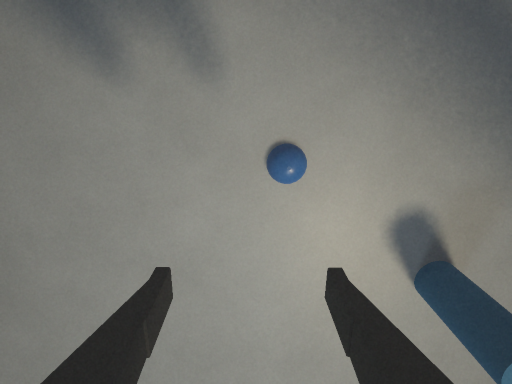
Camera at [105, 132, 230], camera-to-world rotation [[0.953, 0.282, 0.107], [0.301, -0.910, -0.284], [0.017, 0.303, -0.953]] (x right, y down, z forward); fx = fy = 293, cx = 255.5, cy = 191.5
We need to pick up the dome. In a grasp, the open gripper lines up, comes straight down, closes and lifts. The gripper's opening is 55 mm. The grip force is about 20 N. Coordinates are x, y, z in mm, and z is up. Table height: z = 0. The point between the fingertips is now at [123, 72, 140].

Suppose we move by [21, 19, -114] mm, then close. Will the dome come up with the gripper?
No.

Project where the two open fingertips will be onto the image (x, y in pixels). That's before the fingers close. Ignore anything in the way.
[247, 172] and [324, 173]

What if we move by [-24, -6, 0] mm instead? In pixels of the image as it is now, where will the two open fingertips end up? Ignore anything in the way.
[102, 279] and [257, 279]

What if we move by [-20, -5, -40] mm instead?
[150, 231] and [263, 231]
